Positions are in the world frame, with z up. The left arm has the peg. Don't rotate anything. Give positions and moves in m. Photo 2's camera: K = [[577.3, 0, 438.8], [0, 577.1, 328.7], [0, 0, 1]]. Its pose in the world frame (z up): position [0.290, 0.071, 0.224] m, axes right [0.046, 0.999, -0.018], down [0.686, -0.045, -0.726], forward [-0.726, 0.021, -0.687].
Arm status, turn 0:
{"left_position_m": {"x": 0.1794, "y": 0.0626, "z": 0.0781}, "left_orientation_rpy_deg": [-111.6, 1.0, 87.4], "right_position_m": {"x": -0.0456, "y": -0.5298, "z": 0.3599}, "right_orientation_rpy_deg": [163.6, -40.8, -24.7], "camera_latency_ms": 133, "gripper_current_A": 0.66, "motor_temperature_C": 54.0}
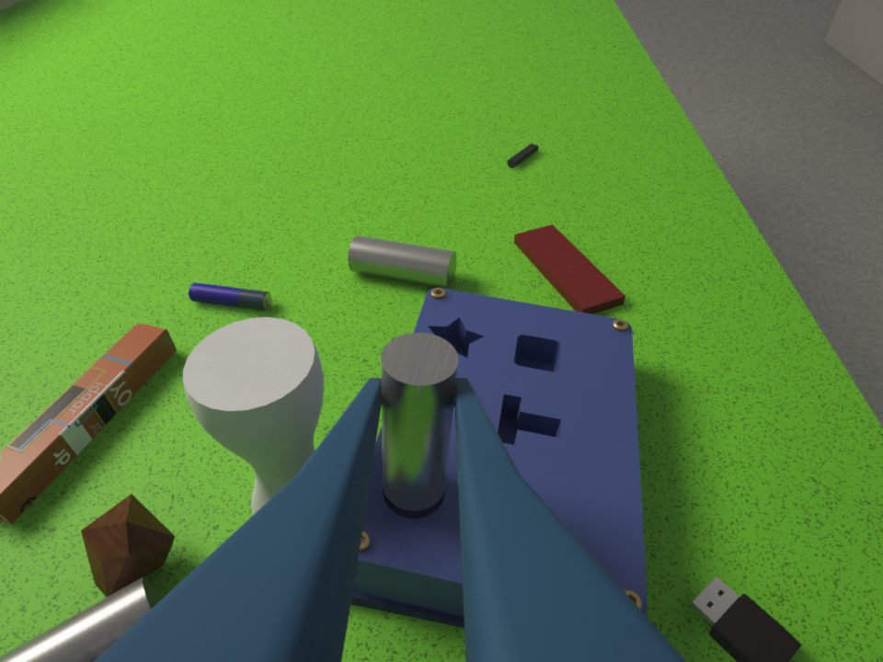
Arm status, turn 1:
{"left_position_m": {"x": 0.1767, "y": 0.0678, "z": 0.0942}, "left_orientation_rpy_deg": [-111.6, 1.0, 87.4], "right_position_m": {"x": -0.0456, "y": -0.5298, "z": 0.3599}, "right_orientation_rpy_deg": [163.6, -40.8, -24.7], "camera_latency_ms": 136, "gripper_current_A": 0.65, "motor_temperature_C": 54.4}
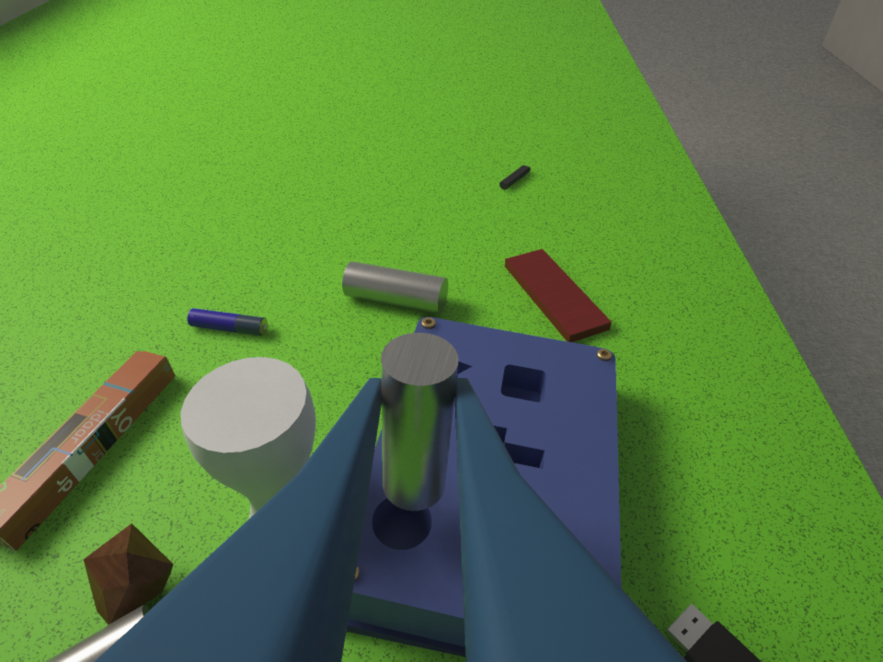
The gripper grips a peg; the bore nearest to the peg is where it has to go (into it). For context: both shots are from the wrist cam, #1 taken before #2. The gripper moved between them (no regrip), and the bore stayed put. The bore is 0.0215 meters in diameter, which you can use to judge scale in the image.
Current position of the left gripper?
{"x": 0.1767, "y": 0.0678, "z": 0.0942}
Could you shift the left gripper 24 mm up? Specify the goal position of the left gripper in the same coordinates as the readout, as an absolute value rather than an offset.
{"x": 0.1767, "y": 0.0678, "z": 0.1182}
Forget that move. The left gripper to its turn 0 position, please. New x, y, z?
{"x": 0.1794, "y": 0.0626, "z": 0.0781}
